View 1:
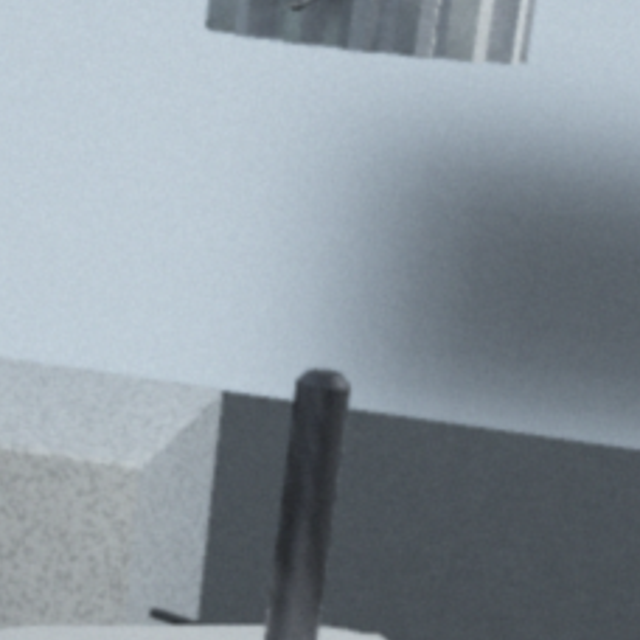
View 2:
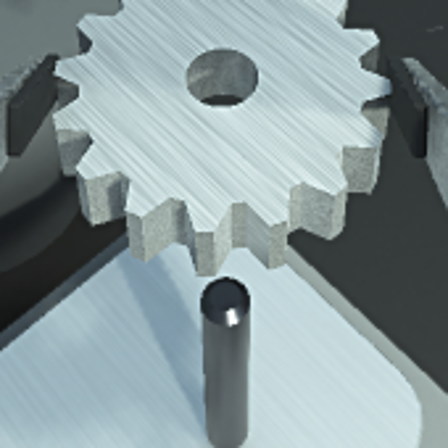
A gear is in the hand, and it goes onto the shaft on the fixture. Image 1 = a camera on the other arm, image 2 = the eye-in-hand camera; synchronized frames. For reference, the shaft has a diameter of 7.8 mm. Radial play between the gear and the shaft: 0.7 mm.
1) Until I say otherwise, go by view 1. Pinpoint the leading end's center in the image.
[364, 45]
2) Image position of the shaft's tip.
[324, 372]
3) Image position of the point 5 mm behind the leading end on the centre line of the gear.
[370, 5]
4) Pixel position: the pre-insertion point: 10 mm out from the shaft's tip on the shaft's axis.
[334, 299]
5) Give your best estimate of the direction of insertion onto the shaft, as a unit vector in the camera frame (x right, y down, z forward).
[-0.10, 0.93, 0.36]
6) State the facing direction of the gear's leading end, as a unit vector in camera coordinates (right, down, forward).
[-0.10, 0.93, 0.36]
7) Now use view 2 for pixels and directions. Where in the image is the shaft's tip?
[225, 296]
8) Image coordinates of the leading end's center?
[222, 122]
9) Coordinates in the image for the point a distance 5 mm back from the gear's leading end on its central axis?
[222, 98]
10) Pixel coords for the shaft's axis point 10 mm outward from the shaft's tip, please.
[224, 261]
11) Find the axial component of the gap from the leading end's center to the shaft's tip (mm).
43.0 mm
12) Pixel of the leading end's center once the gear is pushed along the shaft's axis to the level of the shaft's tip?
[225, 294]
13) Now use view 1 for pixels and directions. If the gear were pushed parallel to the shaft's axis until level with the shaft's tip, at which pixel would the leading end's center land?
[323, 371]
